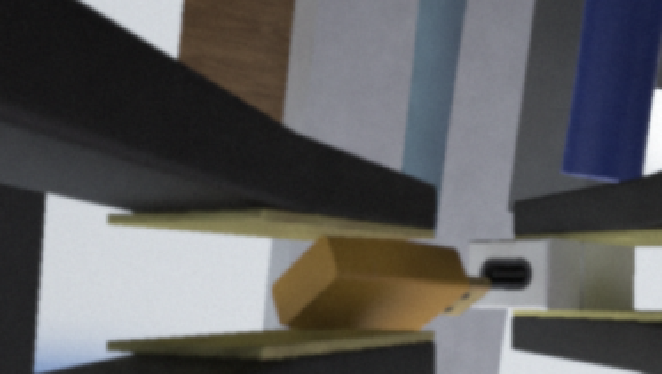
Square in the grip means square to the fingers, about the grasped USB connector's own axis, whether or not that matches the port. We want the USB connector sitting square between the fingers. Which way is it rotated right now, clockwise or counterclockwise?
Right now it's rotated counterclockwise, by 31°.

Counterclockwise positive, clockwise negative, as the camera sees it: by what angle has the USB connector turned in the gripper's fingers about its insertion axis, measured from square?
31°

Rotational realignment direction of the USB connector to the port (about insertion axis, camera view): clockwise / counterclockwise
clockwise

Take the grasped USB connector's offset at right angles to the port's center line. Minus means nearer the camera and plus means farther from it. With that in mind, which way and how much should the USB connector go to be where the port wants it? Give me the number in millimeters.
+2.4 mm

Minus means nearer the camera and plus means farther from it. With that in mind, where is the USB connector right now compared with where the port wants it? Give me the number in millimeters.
-2.4 mm

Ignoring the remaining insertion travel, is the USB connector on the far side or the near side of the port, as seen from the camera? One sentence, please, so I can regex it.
It is on the near side.

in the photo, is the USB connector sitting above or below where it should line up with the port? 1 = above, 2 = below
2

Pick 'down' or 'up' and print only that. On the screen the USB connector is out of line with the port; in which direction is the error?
down

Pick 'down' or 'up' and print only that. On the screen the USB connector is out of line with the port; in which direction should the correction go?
up

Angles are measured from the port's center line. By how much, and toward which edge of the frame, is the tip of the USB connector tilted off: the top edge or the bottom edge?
3° toward the bottom edge

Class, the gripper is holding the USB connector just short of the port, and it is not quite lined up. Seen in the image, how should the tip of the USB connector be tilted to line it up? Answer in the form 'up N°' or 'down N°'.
up 3°
